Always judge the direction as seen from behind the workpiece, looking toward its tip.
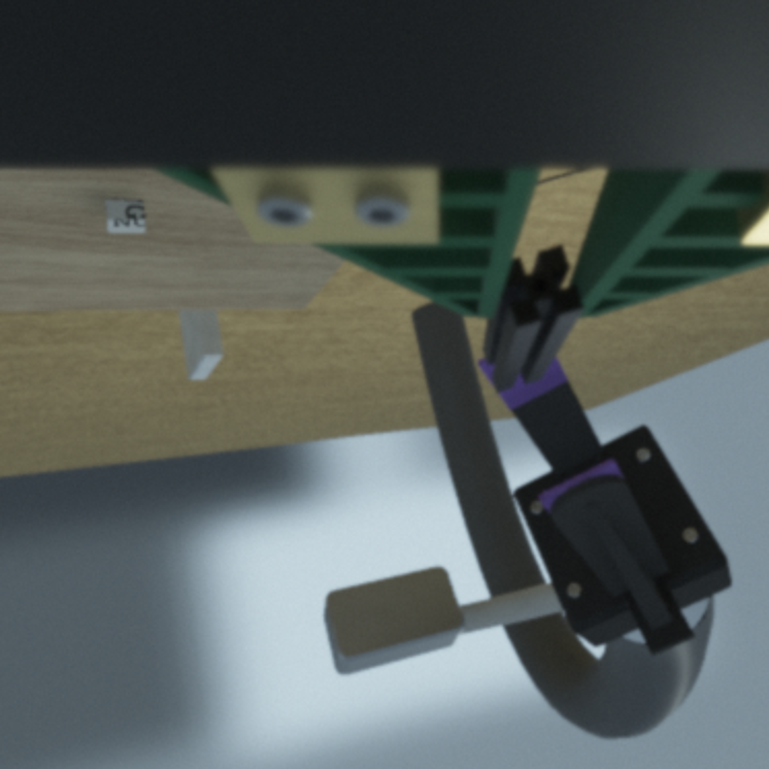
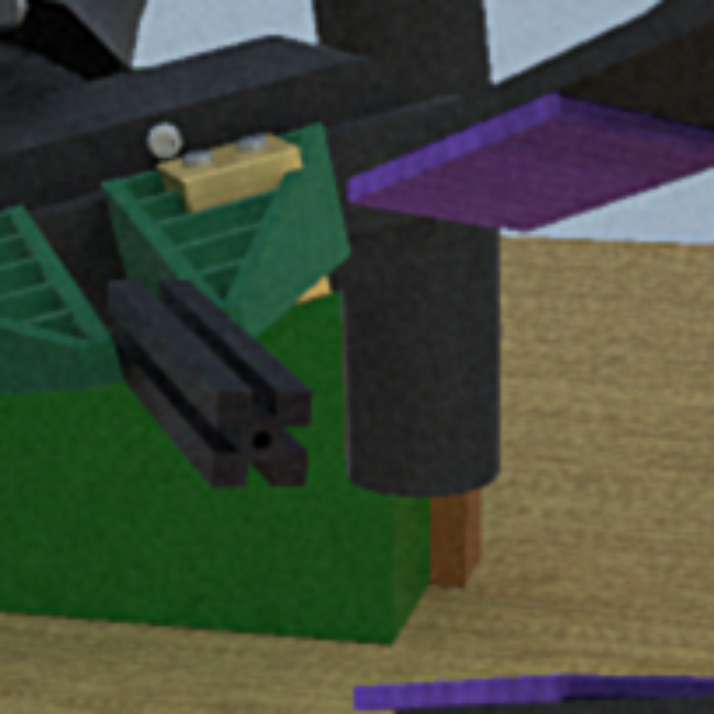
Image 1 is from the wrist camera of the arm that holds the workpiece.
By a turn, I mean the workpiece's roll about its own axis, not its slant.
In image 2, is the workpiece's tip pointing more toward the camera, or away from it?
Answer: Toward
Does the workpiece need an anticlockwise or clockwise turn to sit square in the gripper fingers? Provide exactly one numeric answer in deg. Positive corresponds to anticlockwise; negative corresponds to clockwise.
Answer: -17
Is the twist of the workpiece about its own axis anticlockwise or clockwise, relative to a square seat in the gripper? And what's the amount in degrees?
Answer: Anticlockwise, 17°
